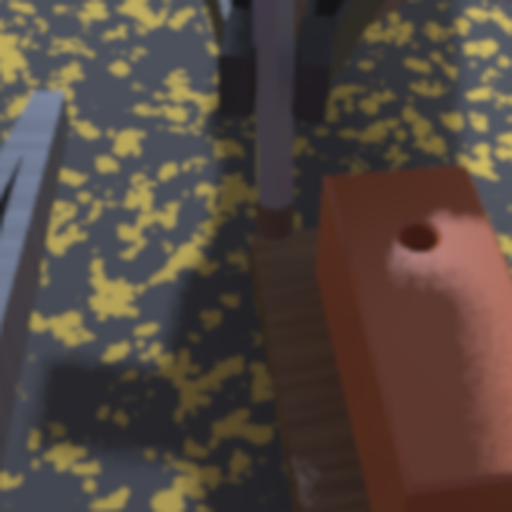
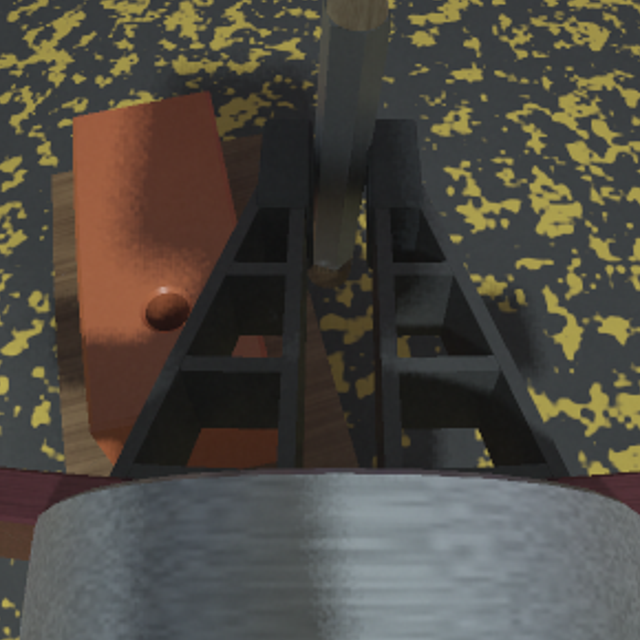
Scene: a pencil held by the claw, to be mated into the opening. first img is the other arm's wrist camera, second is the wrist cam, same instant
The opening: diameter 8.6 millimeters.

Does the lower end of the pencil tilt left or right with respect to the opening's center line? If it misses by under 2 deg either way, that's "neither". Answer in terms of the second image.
neither
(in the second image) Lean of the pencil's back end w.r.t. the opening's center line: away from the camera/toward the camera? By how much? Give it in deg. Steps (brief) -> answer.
Lower end at (328, 270)
50 mm back along its center line: (346, 108)
If it were straight, that would be at (324, 62)
The difference has a component of 44.9 px toward the camera
At about 5.09 px/mm, that's 44.9 / 5.09 = 8.8 mm
Its back end leans asin(8.8 / 50) = 10° that way, so its lower end points away from the camera
=> Toward, 10 deg
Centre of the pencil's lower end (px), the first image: (275, 231)
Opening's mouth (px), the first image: (418, 235)
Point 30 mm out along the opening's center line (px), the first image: (435, 130)
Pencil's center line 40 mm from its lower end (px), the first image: (274, 63)
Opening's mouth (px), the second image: (166, 309)
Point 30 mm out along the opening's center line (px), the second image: (132, 208)
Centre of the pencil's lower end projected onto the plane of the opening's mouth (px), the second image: (328, 281)
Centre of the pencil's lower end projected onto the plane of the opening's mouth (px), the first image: (274, 244)
